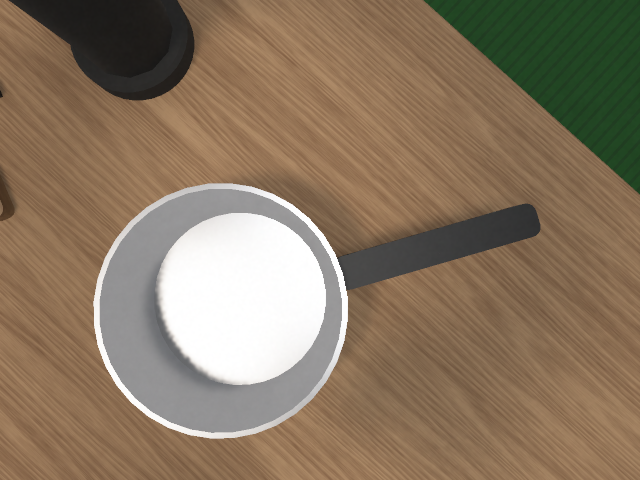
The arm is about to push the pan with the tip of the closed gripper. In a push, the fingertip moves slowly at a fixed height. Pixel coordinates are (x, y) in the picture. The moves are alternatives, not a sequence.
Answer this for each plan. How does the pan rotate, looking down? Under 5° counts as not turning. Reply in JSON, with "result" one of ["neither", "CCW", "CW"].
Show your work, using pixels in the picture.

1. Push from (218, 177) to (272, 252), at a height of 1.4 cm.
Center of mass: (244, 298)
Looking along the push, its line passes 3.5 cm left of the center of mass.
Pushing on the left turns it clockwise.
Answer: {"result": "CW"}

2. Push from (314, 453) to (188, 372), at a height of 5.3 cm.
Center of mass: (244, 298)
Looking along the push, its line passes 5.5 cm left of the center of mass.
Pushing on the left turns it clockwise.
Answer: {"result": "CW"}
